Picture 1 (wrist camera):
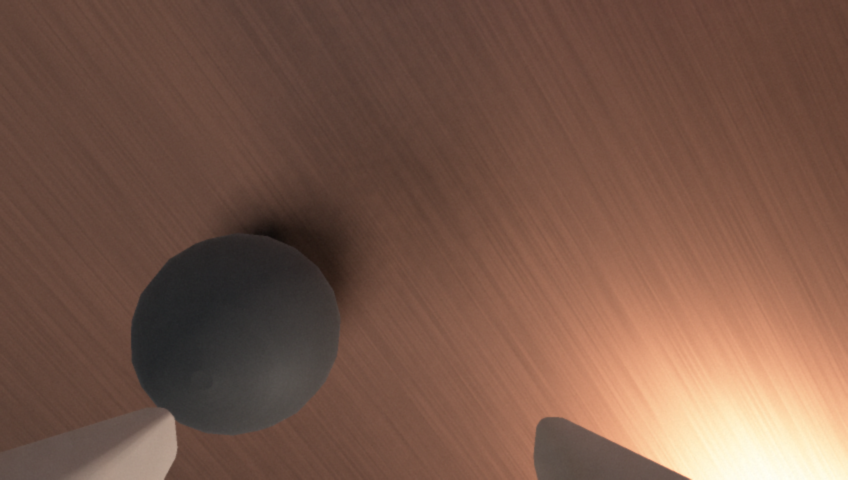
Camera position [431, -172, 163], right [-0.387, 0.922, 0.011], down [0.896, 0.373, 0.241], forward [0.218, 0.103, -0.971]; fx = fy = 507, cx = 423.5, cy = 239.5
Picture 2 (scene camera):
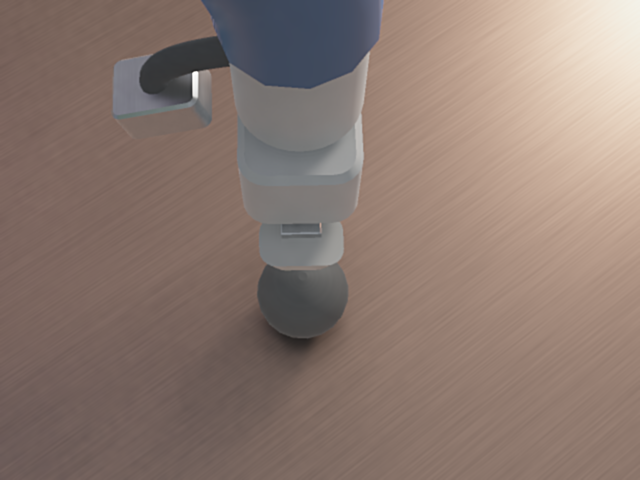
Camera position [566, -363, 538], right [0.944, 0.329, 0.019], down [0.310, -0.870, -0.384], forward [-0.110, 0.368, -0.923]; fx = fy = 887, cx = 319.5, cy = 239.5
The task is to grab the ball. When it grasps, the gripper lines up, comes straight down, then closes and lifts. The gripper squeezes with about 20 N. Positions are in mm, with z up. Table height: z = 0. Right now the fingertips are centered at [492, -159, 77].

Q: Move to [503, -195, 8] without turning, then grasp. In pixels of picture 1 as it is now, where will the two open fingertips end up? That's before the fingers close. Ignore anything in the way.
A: [159, 294] and [374, 300]

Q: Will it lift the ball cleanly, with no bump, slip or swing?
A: Yes.

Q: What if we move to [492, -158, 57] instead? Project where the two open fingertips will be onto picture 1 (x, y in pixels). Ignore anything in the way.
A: [223, 382] and [522, 390]

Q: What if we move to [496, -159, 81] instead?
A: [159, 464] and [529, 473]

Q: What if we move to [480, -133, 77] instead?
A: [324, 429] and [681, 438]

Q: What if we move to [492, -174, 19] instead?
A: [217, 298] and [447, 304]

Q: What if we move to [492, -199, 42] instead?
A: [88, 296] and [364, 304]
